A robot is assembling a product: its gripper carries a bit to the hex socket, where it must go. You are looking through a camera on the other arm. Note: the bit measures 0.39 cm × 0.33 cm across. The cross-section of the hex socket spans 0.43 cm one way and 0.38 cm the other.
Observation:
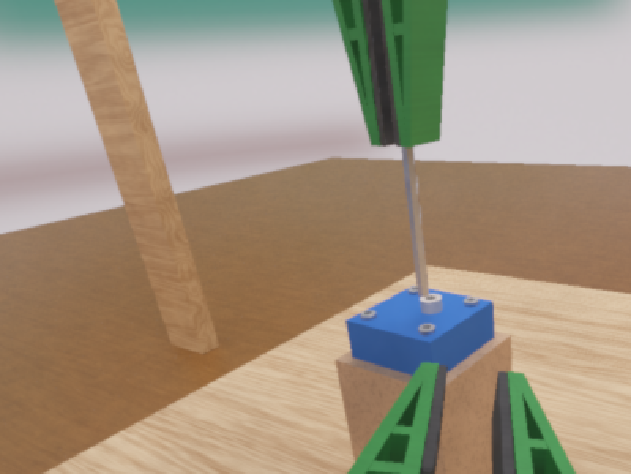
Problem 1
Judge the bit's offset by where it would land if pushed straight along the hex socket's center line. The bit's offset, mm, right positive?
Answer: -2 mm

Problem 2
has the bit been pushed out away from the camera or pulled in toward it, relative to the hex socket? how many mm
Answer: pulled in toward the camera, 5 mm
